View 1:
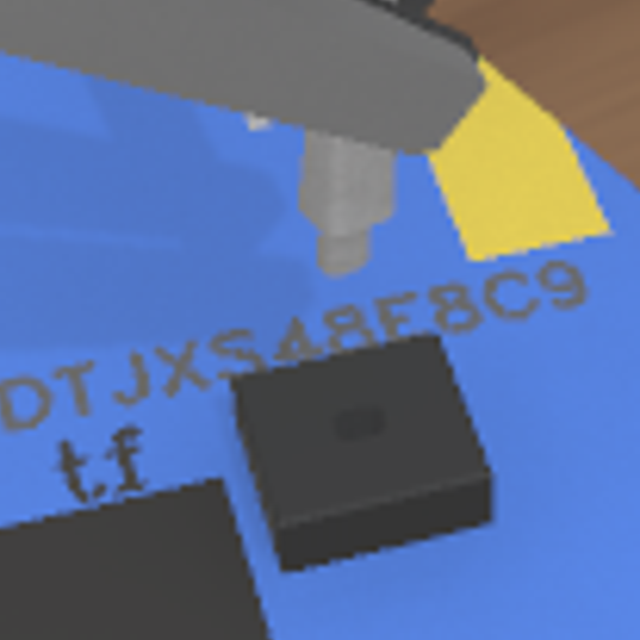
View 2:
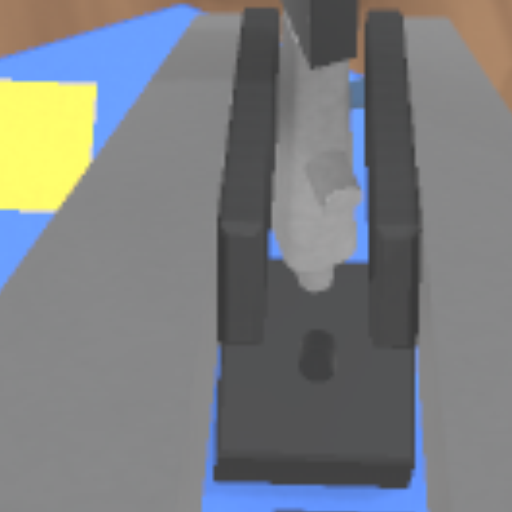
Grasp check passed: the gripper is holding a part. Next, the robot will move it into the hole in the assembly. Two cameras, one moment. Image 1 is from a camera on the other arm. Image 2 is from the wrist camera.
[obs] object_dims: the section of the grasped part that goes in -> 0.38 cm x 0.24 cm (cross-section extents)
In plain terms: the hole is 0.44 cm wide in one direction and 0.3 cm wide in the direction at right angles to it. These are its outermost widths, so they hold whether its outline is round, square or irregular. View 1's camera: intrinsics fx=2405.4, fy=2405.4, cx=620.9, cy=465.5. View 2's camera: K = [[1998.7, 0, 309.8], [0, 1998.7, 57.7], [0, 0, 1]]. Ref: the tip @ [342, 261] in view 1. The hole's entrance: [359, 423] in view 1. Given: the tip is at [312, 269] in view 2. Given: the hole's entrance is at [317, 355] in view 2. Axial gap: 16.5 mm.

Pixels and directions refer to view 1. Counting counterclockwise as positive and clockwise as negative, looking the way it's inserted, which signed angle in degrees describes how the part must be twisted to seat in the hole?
-19.8°
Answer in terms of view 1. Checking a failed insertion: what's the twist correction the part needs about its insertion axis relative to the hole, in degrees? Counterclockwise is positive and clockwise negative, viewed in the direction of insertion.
-19.8°
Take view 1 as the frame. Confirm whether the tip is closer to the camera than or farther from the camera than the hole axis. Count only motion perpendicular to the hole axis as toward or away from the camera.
Farther
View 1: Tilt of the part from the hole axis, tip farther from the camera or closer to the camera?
Closer
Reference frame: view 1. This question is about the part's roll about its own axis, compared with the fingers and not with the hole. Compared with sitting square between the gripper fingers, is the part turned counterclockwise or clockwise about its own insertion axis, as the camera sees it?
Counterclockwise
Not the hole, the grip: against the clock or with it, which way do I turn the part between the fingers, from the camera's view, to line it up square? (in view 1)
with
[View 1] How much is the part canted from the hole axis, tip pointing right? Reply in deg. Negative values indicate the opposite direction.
-5.7
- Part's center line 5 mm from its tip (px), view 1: [346, 208]
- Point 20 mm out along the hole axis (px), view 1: [347, 239]
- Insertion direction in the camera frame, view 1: [-0.04, 0.62, 0.78]
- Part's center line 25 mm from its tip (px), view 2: [314, 57]
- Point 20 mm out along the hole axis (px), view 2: [333, 247]
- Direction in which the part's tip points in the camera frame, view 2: [-0.01, 0.60, 0.80]
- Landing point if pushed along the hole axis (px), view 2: [300, 357]
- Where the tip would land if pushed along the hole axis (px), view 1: [353, 411]
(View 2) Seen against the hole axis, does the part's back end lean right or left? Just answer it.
Left
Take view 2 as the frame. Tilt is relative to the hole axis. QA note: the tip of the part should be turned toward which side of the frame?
Left
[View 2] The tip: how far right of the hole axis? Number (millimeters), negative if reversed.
-1.3
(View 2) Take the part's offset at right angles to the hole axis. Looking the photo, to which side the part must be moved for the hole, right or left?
Right
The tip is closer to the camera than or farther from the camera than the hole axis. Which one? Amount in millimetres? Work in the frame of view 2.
Closer, 0.3 mm
